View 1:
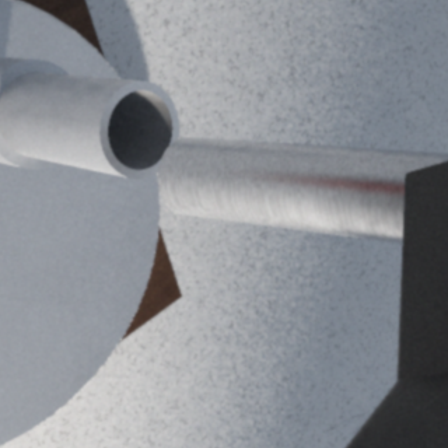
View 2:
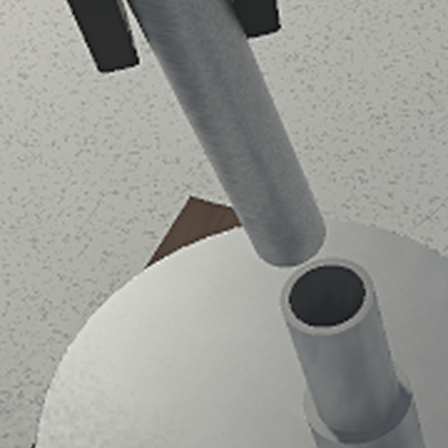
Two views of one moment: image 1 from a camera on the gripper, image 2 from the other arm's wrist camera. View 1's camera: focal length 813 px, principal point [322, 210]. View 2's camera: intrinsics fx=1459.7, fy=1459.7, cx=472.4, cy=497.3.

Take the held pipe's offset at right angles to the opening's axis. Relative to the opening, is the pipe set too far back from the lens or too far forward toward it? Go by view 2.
Too far back from the lens, 4.7 mm.
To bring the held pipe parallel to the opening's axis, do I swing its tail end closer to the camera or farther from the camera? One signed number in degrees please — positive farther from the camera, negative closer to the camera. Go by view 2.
6
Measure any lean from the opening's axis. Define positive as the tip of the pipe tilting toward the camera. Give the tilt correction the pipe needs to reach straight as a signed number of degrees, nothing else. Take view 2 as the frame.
6
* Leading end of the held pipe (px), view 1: [186, 175]
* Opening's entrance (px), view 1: [141, 130]
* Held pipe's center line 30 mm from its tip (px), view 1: [373, 194]
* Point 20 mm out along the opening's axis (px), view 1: [237, 144]
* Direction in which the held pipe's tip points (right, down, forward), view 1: [-0.83, -0.09, 0.55]
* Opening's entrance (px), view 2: [327, 295]
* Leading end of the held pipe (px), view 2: [289, 235]
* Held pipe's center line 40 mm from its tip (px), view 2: [204, 54]
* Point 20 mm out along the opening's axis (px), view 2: [301, 208]
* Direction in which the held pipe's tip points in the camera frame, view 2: [0.14, 0.38, 0.92]
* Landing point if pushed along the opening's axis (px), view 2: [302, 277]
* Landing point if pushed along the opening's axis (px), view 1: [141, 167]
